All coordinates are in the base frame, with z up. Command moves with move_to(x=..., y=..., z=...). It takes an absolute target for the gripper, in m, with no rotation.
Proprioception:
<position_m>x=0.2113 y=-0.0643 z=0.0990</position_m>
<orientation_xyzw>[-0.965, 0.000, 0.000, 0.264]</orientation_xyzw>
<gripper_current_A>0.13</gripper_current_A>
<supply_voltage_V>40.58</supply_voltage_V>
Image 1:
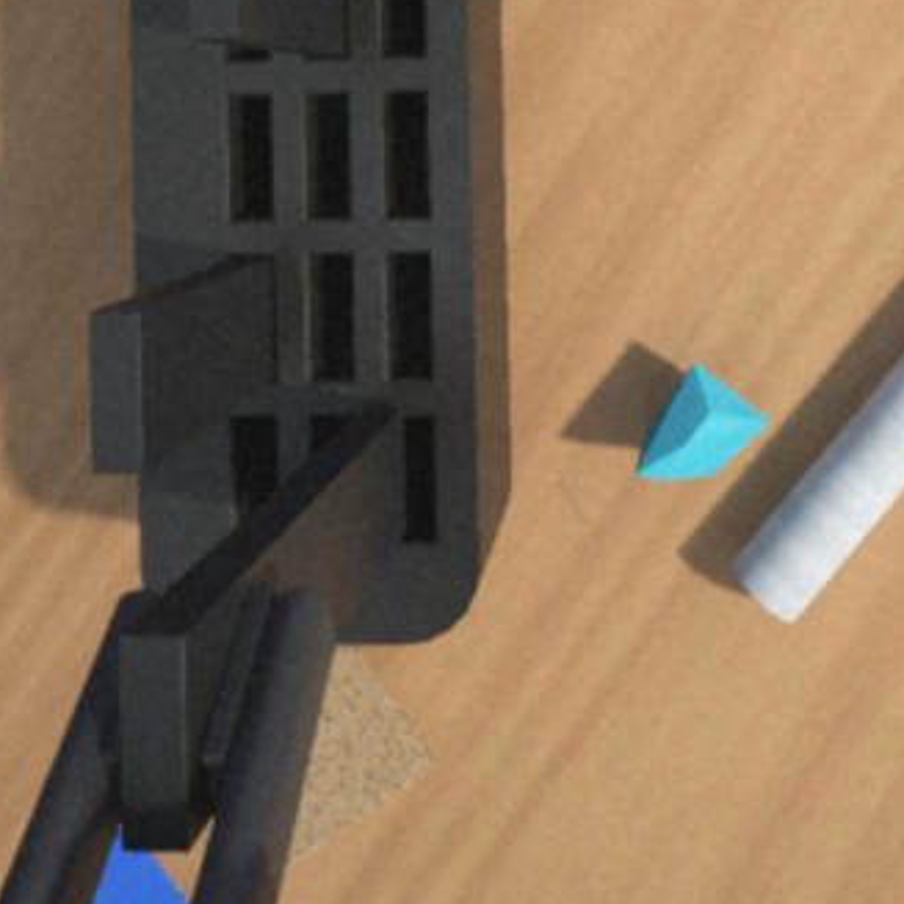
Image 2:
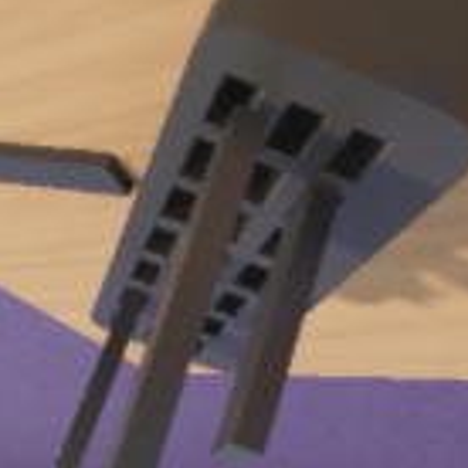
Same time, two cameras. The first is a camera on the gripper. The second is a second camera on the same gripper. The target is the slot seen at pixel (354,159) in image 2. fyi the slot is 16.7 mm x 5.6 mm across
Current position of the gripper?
x=0.2113 y=-0.0643 z=0.0990
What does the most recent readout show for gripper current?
0.13 A
